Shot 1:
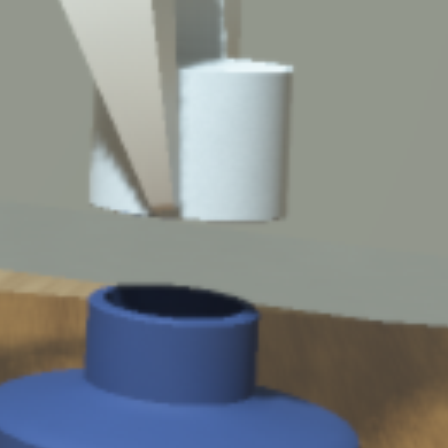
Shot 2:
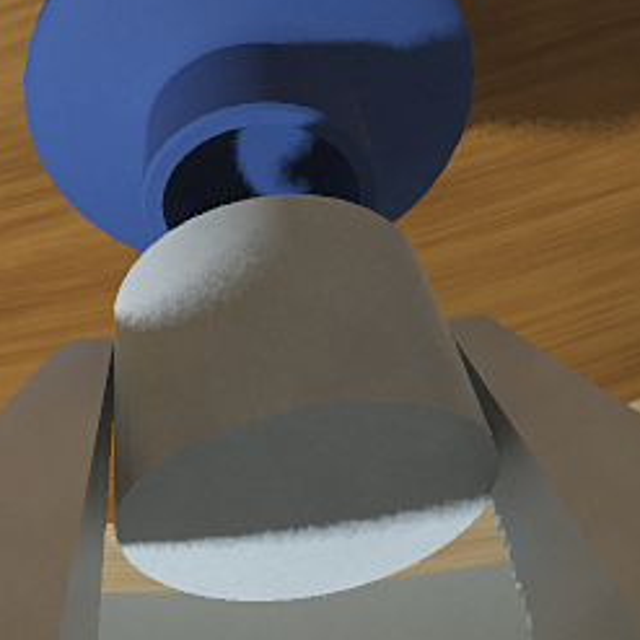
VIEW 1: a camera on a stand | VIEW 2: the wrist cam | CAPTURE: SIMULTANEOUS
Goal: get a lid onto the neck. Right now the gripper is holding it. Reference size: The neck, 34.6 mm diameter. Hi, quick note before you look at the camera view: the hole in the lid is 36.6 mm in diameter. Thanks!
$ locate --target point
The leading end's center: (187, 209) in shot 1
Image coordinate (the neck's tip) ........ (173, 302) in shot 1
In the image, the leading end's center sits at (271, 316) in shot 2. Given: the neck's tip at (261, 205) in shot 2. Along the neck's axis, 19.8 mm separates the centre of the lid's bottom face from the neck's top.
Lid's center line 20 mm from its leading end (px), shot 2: (297, 443)
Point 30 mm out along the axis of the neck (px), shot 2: (277, 370)

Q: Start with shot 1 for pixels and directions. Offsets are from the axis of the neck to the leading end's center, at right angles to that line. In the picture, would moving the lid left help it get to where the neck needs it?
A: Yes
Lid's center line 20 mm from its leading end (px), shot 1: (191, 111)

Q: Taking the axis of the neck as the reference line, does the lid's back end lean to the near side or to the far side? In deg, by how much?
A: Far side, 5°

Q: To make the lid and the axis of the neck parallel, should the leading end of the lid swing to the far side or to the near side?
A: Far side

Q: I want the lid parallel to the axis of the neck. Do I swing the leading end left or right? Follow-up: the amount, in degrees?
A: Left, 1°

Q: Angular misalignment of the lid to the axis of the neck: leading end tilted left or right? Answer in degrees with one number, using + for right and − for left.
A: 1
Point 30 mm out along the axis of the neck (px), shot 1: (181, 158)
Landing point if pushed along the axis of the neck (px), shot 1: (182, 303)
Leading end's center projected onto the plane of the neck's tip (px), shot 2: (262, 215)
